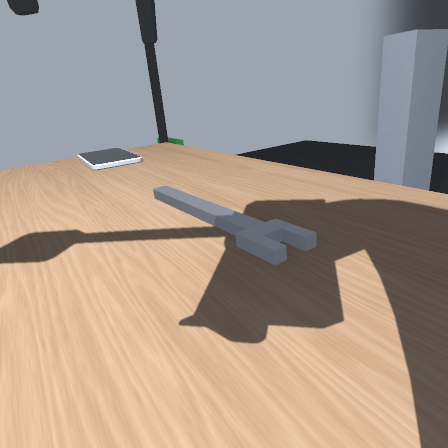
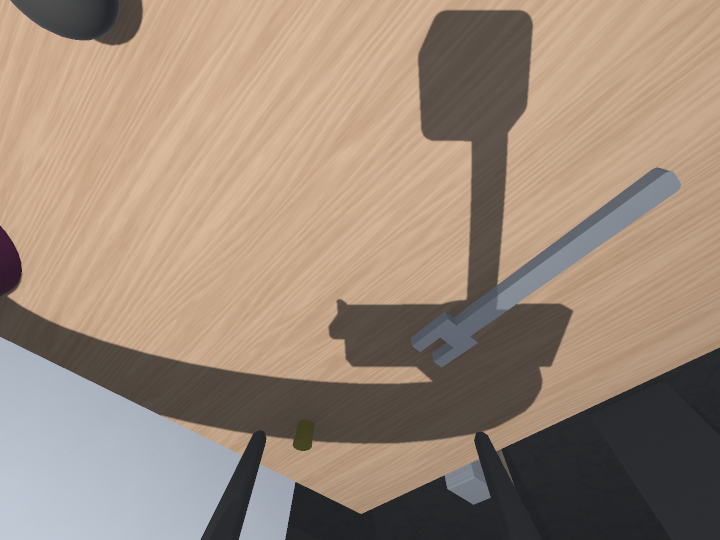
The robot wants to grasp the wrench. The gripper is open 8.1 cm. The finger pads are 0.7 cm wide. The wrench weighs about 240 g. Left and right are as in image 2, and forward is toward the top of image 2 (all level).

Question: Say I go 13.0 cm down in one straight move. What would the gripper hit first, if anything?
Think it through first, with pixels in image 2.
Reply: Path of the gripper's tip: (369, 436) to (368, 267)
Height above the table: 11.9 cm to -1.1 cm
After 12.0 cm, a finger hits the table at (430, 271).
Answer: The table
